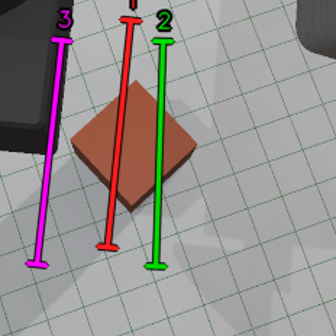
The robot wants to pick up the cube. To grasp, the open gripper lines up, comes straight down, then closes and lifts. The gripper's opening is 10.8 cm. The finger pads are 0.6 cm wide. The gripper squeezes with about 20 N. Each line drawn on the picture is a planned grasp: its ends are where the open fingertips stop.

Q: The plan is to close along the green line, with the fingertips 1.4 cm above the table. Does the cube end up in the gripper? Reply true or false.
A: false
